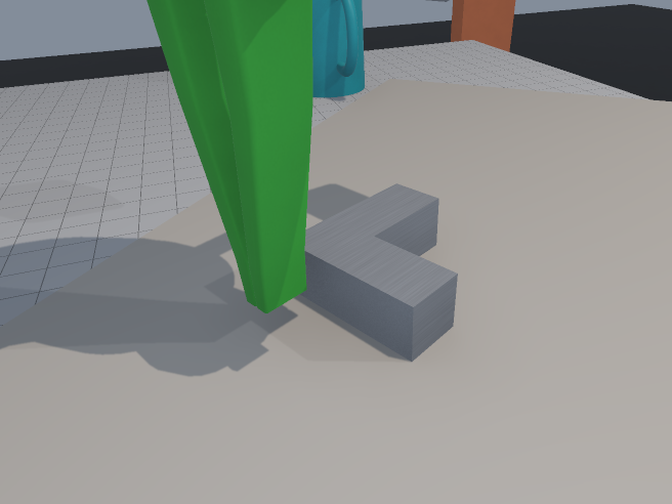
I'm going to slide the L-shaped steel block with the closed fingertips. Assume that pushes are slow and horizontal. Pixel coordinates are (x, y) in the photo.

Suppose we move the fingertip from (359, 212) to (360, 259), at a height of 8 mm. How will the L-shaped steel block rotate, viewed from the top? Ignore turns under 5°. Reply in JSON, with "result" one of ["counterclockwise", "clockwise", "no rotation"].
{"result": "no rotation"}
